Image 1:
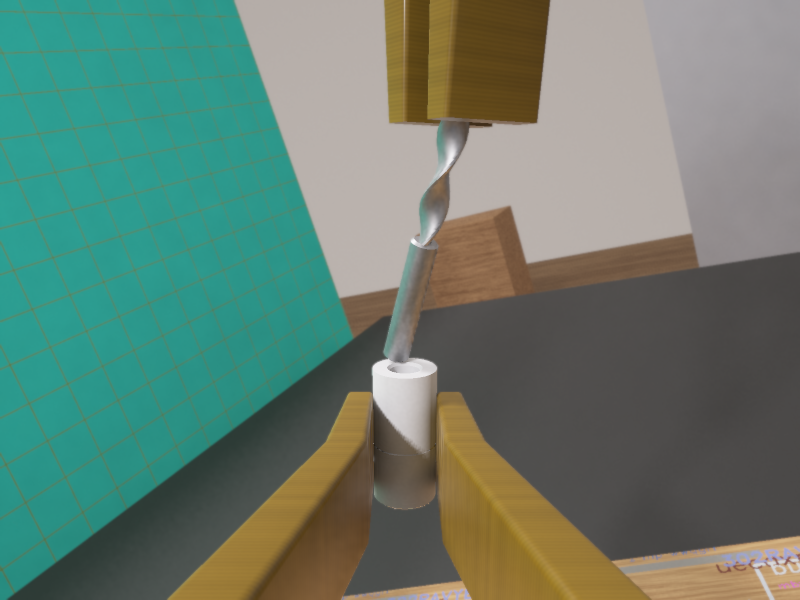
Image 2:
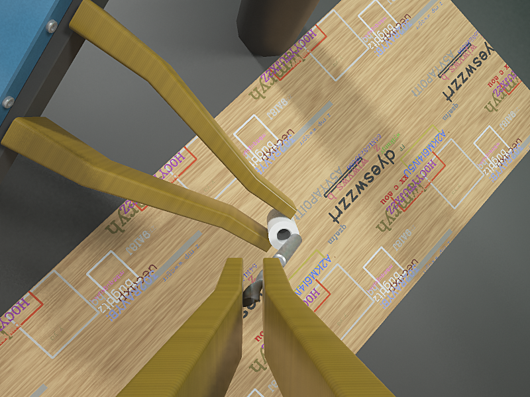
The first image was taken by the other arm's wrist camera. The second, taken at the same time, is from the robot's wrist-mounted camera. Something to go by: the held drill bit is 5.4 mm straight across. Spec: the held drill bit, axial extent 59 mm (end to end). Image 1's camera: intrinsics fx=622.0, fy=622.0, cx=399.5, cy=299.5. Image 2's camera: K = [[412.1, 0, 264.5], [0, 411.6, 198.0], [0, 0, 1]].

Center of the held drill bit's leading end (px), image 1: [395, 356]
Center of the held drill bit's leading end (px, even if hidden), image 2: [296, 239]
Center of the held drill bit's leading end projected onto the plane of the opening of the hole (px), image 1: [395, 360]
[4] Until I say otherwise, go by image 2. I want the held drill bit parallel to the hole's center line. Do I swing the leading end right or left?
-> Left
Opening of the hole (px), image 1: [404, 367]
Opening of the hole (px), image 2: [284, 236]
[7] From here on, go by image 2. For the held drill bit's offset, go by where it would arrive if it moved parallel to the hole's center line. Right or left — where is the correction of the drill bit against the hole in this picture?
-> Left
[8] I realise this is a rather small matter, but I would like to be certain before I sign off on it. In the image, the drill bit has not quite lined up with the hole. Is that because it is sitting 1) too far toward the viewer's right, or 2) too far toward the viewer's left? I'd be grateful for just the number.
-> 1
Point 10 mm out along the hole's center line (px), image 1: [404, 319]
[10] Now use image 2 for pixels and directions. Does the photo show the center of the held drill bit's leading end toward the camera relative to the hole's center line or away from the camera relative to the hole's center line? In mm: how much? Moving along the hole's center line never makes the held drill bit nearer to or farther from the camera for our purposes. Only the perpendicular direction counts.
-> Away, 3 mm
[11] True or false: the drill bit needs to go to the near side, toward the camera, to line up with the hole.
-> True
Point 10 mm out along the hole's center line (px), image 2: [285, 243]
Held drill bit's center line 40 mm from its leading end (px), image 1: [443, 171]
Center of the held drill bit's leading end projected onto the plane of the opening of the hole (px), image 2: [295, 238]
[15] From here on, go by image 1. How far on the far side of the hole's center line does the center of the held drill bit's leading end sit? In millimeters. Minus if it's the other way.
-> 5
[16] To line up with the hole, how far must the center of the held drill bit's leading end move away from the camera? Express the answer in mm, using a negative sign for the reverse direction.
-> -5
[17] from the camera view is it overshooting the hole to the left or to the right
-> to the left
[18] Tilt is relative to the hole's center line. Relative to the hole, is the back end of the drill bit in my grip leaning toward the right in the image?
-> Yes
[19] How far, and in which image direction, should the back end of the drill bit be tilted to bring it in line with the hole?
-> 12° to the left
